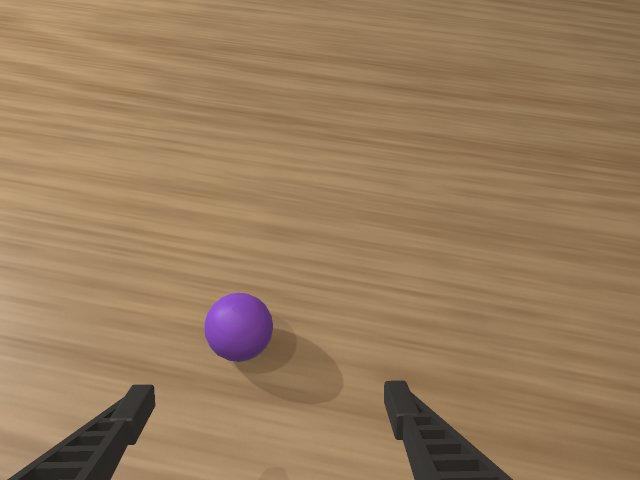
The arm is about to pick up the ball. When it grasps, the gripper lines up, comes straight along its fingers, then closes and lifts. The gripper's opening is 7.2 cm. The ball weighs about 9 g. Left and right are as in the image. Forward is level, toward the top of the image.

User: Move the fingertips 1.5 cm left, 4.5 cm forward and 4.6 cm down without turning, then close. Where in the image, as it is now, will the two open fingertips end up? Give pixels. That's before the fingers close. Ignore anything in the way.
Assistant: (162, 336) and (329, 334)

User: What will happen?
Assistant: It slips out as the fingers close.

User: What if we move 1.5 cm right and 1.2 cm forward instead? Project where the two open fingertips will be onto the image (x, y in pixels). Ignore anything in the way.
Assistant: (209, 361) and (427, 358)

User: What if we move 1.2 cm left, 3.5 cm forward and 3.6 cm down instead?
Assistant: (160, 347) and (337, 344)

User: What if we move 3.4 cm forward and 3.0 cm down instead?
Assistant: (187, 341) and (368, 339)
